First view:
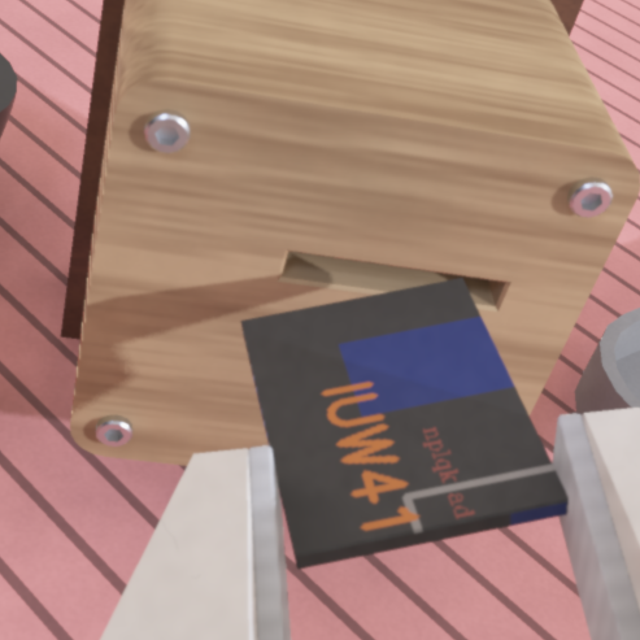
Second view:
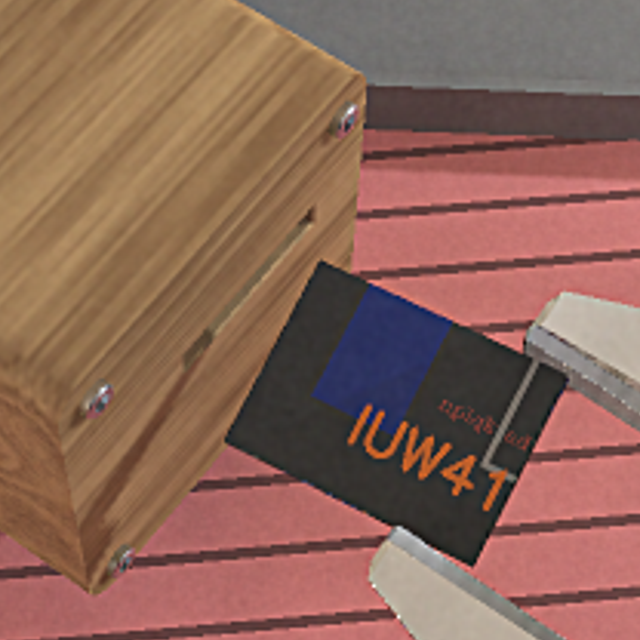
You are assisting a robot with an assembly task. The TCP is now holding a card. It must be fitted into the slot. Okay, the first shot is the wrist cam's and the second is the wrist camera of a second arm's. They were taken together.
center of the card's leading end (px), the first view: (352, 305)
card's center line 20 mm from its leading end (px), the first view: (398, 437)
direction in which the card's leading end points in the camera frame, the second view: [-0.87, -0.42, 0.28]
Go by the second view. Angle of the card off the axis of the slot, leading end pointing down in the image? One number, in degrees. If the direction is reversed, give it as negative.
6.9
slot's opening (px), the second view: (250, 287)
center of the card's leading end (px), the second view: (273, 351)
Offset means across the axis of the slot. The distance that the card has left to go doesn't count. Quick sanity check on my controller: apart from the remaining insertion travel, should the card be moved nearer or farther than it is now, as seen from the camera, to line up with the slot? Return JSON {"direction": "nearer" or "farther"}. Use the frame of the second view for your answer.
{"direction": "farther"}
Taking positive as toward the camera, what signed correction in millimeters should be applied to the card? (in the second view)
-4.6 mm
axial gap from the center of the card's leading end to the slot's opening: 8.0 mm
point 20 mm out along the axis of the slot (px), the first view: (419, 405)
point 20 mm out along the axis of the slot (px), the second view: (388, 375)
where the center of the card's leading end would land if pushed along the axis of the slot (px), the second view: (218, 315)
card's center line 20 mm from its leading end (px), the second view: (426, 425)
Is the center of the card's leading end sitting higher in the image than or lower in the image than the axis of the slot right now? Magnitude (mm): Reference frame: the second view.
4.9 mm lower
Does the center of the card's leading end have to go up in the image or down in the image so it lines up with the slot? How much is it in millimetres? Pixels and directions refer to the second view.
4.9 mm up
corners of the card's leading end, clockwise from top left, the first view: (240, 319), (461, 276), (462, 291), (242, 334)
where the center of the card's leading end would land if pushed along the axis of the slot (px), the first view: (345, 259)
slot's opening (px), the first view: (394, 281)
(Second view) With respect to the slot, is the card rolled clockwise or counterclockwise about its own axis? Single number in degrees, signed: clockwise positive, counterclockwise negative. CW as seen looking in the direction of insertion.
-18.3
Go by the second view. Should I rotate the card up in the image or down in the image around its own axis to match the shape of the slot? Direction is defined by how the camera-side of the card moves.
up
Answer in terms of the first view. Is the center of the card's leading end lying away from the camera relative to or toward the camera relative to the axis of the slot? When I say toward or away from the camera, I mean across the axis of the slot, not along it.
toward
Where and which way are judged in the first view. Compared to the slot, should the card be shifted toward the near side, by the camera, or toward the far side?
Toward the far side, 4.4 mm.
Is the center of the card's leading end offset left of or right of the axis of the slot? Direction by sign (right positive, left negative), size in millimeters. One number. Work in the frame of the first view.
-5.0
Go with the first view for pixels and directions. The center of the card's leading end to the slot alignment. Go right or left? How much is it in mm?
5.0 mm right
